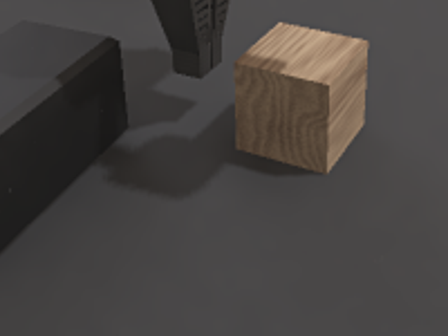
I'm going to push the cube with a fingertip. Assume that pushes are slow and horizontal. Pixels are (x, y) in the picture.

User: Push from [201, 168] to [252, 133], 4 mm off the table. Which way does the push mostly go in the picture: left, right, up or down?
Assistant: right

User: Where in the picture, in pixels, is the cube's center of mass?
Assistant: [302, 95]

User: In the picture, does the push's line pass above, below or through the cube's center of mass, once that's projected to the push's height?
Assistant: Above it

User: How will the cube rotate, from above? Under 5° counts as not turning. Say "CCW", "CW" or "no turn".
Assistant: CW
